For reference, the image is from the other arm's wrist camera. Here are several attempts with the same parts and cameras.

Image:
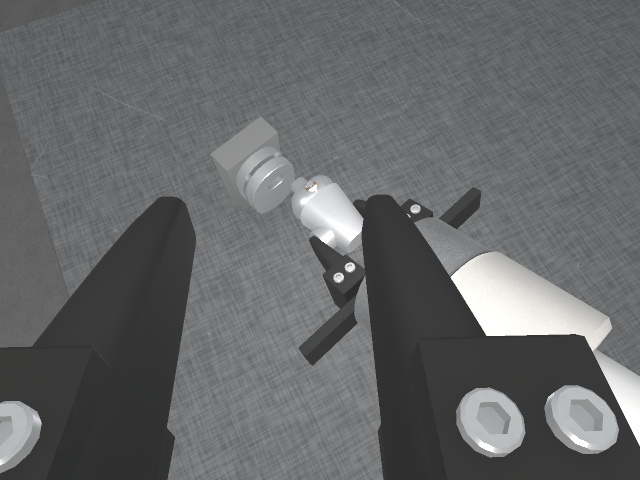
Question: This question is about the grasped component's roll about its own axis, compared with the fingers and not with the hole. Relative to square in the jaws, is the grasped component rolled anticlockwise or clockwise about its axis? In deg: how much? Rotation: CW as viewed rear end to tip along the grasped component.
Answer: 0 deg
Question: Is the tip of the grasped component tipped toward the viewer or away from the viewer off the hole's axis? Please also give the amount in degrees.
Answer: away, 8 deg
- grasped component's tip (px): (296, 183)
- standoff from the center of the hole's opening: 0.94 cm

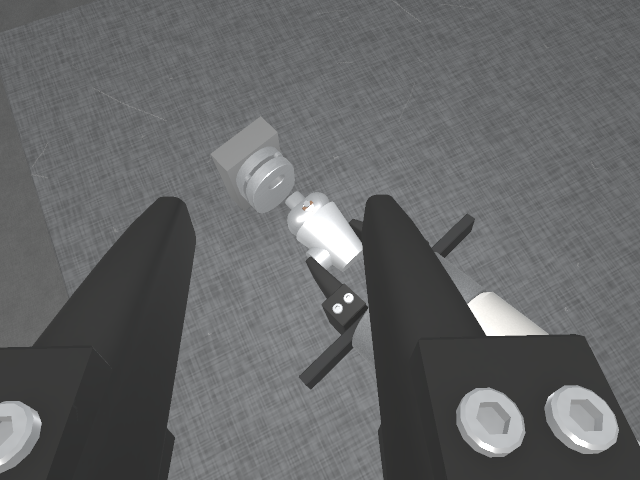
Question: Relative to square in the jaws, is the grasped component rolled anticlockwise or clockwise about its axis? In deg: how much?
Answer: 0 deg
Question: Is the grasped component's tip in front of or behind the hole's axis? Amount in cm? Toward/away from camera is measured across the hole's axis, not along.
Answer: 0.00 cm
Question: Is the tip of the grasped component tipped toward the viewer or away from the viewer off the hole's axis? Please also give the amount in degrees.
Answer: 0 deg
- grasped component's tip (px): (291, 197)
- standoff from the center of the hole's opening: 1.46 cm

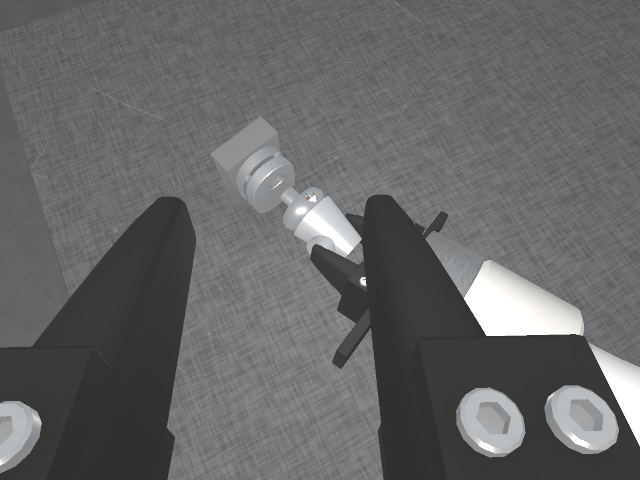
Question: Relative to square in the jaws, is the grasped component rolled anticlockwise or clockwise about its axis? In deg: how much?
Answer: 0 deg
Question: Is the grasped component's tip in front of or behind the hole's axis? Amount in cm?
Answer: behind, 0.19 cm
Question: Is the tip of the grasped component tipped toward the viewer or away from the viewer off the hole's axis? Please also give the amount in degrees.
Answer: toward, 8 deg
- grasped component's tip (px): (285, 192)
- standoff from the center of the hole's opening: 0.87 cm

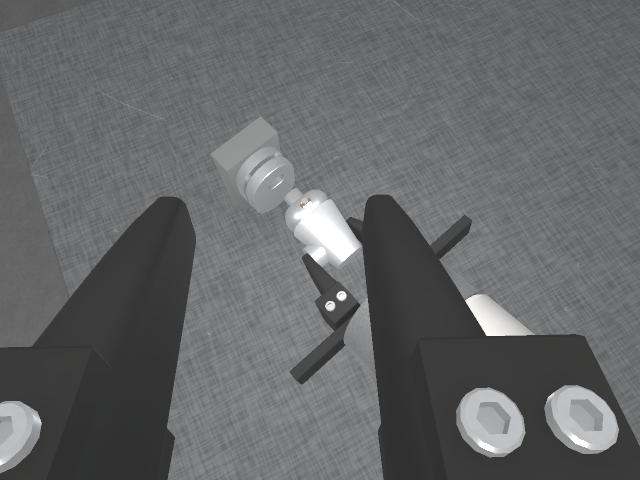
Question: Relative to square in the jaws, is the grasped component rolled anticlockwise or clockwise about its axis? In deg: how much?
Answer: 0 deg
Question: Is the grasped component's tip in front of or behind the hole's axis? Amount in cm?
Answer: behind, 0.12 cm
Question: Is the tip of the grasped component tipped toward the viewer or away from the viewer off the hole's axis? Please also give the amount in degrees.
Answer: away, 1 deg
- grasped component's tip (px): (290, 193)
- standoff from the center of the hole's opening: 1.20 cm

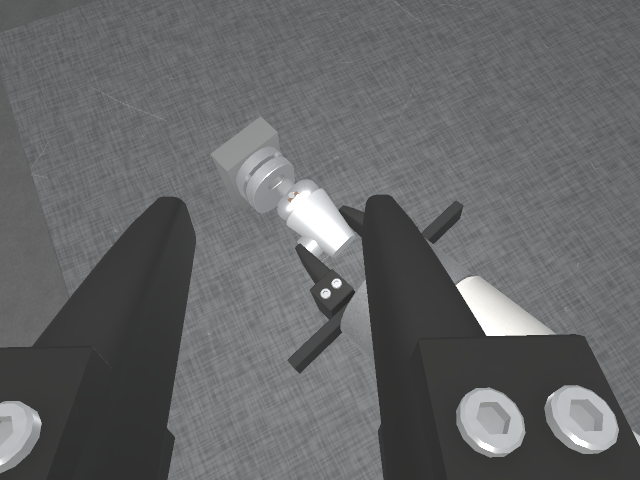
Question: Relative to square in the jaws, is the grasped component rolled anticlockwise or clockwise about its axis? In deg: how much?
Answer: anticlockwise, 18 deg
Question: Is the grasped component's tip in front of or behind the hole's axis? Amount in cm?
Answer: in front, 0.06 cm
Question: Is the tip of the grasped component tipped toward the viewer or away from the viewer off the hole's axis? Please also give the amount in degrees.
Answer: 0 deg
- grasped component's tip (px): (282, 184)
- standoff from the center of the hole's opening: 0.44 cm

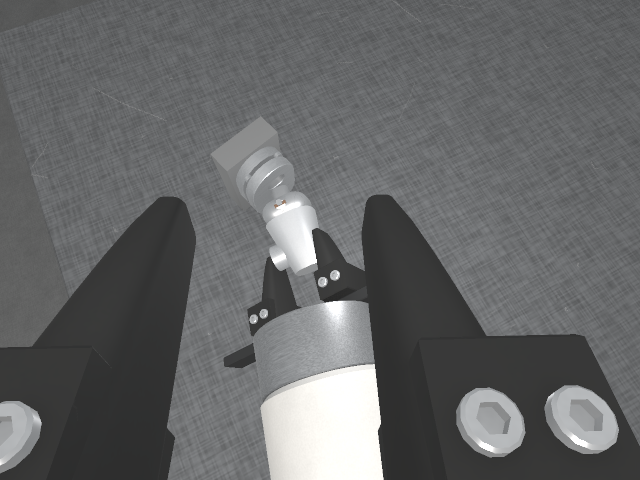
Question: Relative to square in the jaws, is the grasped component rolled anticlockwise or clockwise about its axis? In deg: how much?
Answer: clockwise, 17 deg
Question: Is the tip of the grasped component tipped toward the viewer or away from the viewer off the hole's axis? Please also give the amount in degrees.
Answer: away, 6 deg
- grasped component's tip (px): (278, 189)
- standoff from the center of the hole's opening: 0.46 cm

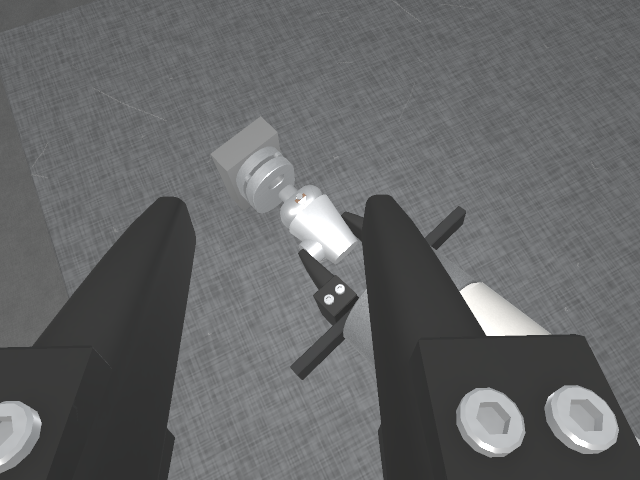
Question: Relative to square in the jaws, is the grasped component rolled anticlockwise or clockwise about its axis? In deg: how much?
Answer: 0 deg
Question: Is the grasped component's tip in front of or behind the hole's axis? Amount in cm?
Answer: in front, 0.01 cm
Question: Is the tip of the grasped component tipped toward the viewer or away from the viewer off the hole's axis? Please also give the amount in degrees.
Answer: 0 deg
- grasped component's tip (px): (284, 190)
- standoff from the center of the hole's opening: 0.80 cm

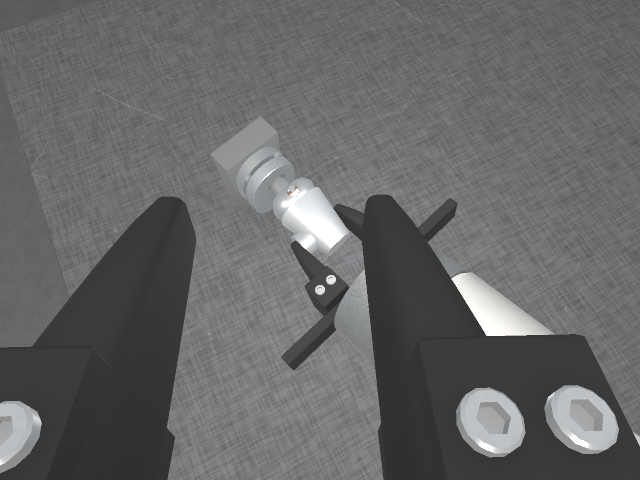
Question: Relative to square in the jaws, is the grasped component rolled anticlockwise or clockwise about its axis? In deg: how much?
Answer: 0 deg
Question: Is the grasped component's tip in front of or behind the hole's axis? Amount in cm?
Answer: in front, 0.05 cm
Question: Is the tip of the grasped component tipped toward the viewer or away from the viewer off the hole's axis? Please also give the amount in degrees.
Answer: 0 deg
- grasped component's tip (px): (277, 183)
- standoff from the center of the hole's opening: 0.12 cm
